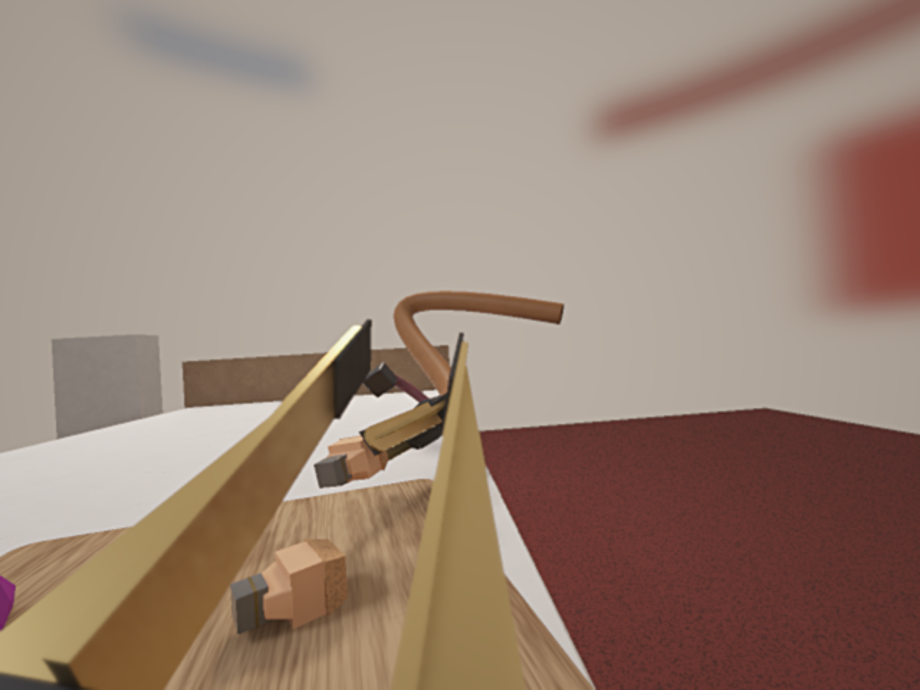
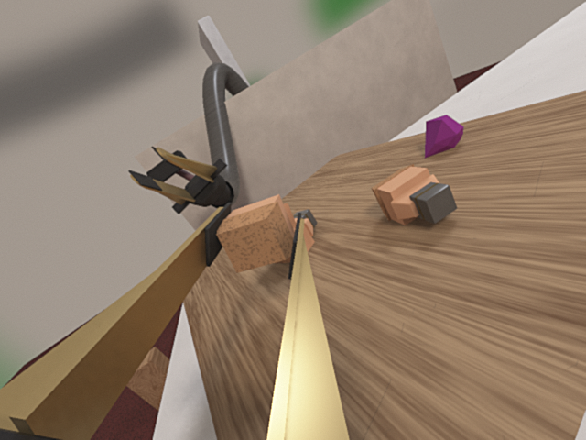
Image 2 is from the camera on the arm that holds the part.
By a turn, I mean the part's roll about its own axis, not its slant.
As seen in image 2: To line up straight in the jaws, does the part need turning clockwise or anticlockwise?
clockwise

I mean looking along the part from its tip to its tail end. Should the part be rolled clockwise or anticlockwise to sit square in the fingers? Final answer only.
anticlockwise

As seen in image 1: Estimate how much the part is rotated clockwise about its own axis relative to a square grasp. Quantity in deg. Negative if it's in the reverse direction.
28
